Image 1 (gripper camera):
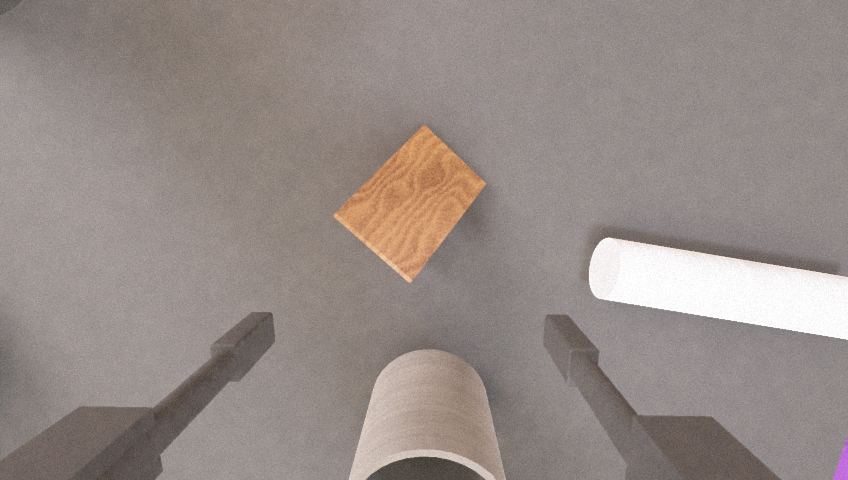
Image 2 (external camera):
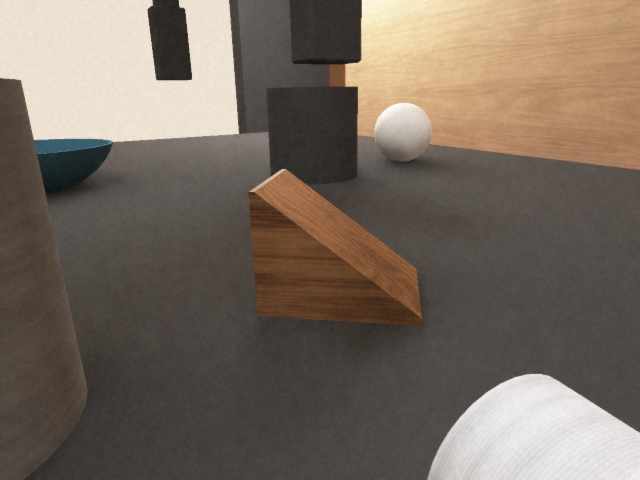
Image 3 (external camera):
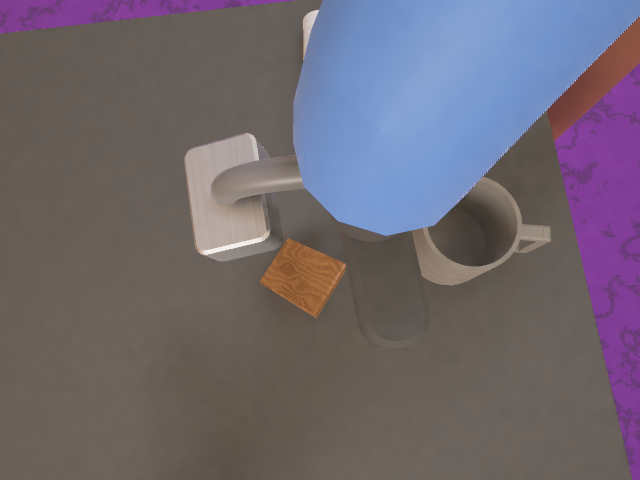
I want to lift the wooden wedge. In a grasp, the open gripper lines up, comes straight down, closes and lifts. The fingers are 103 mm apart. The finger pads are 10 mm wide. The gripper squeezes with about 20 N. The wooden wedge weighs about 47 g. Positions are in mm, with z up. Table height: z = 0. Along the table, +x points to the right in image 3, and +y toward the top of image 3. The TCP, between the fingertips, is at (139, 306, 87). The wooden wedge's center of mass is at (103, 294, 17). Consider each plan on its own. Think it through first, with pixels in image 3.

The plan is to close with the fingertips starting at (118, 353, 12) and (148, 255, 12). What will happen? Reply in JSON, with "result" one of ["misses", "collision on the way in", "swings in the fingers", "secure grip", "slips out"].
Open fingertips: (327, 216) and (362, 325)
Their height above the table: 12 mm
Way in: clear.
The fingers overlap it by 36 mm from their tips.
They meet a corner or a slope.
That's too steep for friction to hold.
Answer: {"result": "slips out"}

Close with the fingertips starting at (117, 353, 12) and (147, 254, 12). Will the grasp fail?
Open fingertips: (326, 218) and (360, 326)
Their height above the table: 12 mm
Way in: clear.
The fingers overlap it by 37 mm from their tips.
They only catch its edge, so the first finger pushes it aside.
Answer: Yes
